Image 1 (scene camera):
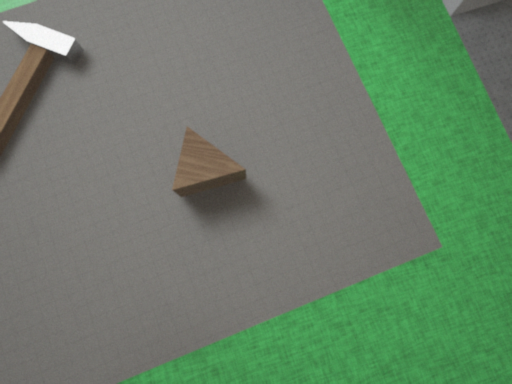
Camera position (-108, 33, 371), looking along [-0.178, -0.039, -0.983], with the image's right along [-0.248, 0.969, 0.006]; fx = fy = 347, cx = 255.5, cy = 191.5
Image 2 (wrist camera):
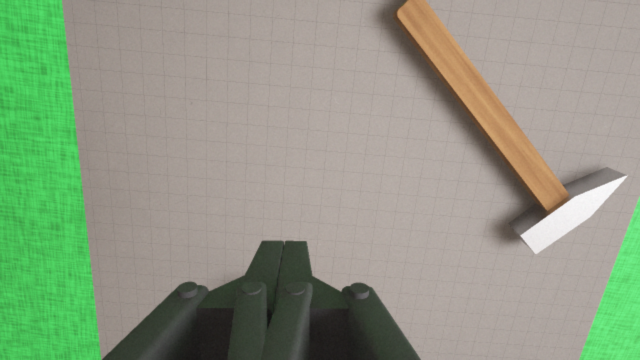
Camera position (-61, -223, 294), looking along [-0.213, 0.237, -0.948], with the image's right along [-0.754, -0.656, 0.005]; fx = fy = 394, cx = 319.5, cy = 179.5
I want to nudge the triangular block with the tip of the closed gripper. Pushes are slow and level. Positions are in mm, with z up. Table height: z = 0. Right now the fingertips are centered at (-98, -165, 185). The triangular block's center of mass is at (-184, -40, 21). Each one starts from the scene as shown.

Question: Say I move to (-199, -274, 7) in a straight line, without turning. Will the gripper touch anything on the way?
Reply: Yes

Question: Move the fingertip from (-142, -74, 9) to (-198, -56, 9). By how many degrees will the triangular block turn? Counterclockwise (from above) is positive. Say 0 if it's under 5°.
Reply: -27

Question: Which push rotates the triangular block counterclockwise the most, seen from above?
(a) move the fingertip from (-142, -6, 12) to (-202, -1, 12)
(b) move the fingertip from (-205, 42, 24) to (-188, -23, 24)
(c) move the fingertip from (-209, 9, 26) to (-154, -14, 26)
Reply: (a)
